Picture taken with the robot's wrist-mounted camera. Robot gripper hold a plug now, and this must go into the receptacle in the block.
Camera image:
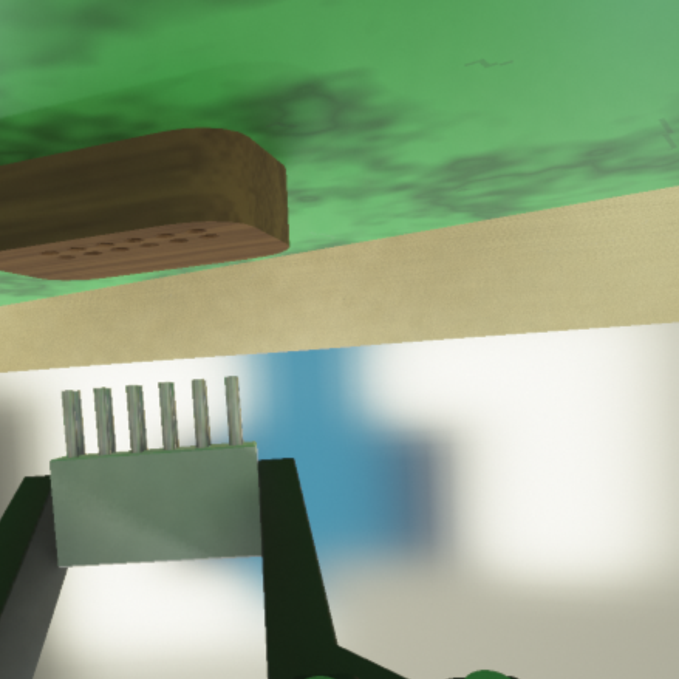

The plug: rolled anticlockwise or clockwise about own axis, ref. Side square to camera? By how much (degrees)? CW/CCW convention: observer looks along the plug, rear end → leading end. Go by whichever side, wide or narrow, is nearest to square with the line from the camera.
anticlockwise, 8°
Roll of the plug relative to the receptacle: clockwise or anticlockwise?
clockwise
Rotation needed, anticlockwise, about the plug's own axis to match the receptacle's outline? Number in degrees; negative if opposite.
18
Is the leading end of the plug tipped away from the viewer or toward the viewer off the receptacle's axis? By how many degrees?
away, 1°
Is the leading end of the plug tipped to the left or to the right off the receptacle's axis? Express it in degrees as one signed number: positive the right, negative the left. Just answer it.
-1
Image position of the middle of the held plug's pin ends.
(150, 383)
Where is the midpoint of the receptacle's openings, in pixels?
(127, 245)
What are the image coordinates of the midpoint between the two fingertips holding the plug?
(161, 508)
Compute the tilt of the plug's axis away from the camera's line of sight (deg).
88°
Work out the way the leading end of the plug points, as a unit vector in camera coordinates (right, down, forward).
[-0.08, -1.00, -0.06]
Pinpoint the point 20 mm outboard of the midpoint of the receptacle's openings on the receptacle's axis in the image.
(134, 373)
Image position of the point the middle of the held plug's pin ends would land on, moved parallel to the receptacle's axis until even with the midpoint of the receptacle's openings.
(141, 242)
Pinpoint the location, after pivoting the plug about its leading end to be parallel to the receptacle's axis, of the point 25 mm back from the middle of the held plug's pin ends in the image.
(159, 541)
